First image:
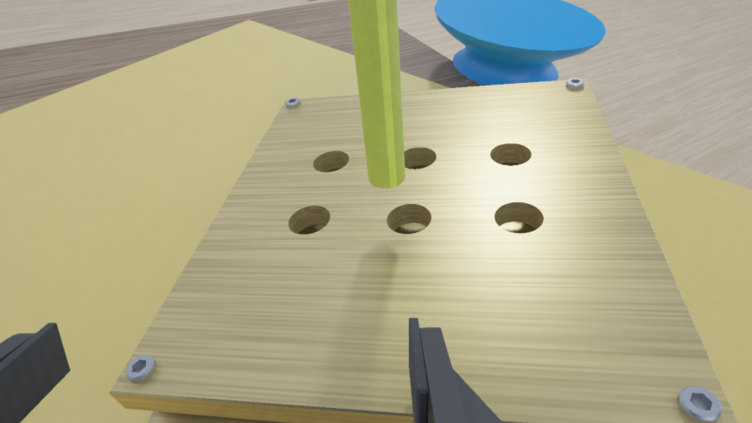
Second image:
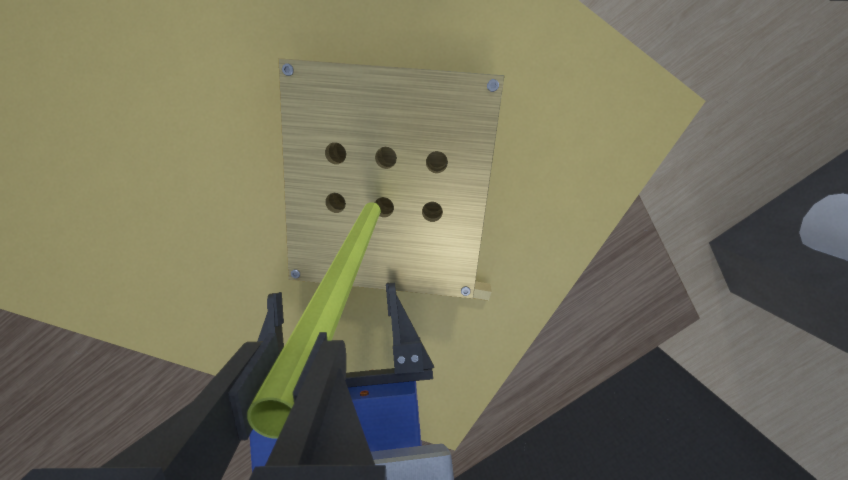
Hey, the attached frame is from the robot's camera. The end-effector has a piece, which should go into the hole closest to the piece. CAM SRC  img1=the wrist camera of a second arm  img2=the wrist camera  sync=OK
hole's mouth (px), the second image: x=383, y=207
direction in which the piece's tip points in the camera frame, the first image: [0.08, 0.76, 0.65]
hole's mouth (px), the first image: x=408, y=218
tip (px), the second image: x=371, y=210
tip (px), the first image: x=386, y=177
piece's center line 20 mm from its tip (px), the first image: x=381, y=108
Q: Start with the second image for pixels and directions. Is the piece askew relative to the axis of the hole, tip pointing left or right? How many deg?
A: left, 4 degrees
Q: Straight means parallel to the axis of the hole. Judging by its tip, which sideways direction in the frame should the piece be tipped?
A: Right
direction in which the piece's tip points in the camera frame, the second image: [0.01, -0.33, 0.94]
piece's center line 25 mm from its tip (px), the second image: x=365, y=223
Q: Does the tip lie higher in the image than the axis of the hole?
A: yes
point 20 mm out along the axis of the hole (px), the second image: x=377, y=216
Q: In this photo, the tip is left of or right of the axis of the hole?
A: left
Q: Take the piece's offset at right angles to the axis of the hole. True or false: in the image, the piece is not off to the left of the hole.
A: False
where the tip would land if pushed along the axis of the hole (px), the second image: x=376, y=204
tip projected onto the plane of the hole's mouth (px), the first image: x=393, y=215
